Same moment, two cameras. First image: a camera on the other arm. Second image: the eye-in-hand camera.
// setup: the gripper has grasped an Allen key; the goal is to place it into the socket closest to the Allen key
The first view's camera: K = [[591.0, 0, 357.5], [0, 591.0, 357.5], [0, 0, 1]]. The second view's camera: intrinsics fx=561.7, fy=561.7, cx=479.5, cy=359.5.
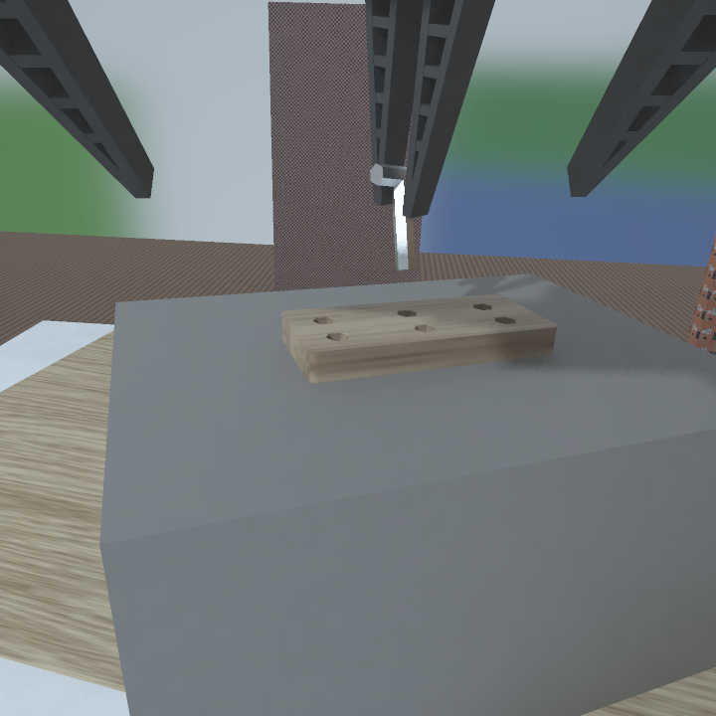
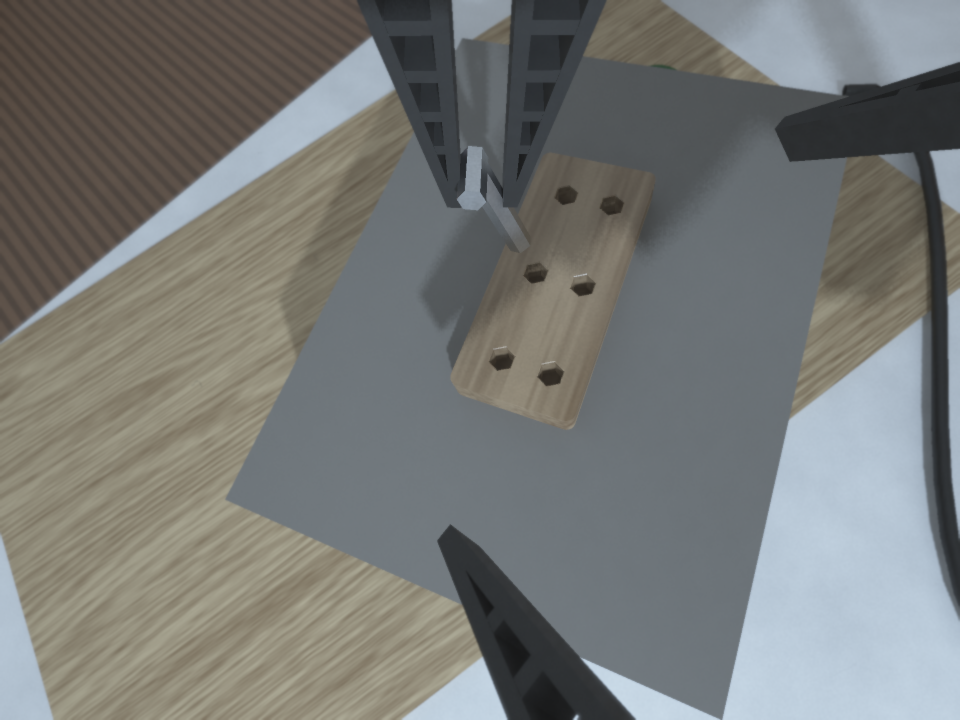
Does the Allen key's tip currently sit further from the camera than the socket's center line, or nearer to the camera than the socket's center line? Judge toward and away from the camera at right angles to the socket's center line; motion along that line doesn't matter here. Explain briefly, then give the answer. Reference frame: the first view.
The first view: leading end at [405, 270], socket at [407, 313]
The second view: leading end at [520, 244], socket at [535, 272]
Let g be the gap along the axis, d the offset away from the first view's camera, and s the offset to the right in the first view
s ≈ -1.4 mm
In the first view it looks 13.9 mm out along the axis: 0.95 g + 0.32 d = 13.9
In the second view it looks -3.1 mm across the axis (right is positive): -0.64 d + 0.77 s = -3.1
Solving: g = 13.6 mm, d = 3.2 mm
Final answer: Further
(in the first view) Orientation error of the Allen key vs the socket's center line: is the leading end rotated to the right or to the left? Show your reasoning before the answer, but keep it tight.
Leading end at [405, 270]
30 mm back along its center line: [400, 177]
If it were straight, that would be at [412, 176]
The difference has a component of 11.7 px to the left
At about 3.16 px/mm, that's 11.7 / 3.16 = 3.7 mm
Its upper end leans asin(3.7 / 30) = 7° that way, so its leading end points to the right
Final answer: Right
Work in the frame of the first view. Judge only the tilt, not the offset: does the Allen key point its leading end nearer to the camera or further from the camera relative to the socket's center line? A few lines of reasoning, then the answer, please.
If it were straight, the Allen key would be seen about 75° from end-on
It's seen about 92° from end-on
Its upper end leans 92 - 75 = 17° further from the camera, so its leading end points nearer to the camera
Final answer: Nearer
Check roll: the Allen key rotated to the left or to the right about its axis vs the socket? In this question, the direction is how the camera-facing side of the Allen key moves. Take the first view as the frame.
Right
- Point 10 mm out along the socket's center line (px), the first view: [409, 284]
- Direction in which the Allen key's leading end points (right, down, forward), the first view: [0.06, 0.99, 0.11]
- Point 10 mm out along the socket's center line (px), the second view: [533, 254]
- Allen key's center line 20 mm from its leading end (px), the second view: [491, 196]
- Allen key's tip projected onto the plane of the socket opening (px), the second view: [524, 269]
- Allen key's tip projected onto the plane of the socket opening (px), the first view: [403, 309]
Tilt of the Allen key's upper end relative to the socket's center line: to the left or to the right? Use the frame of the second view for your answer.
Left
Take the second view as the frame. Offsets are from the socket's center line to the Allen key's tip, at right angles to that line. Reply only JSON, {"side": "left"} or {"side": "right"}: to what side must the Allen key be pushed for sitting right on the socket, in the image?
{"side": "right"}
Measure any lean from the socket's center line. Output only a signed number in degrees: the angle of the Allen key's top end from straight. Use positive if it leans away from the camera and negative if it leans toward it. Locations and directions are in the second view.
8
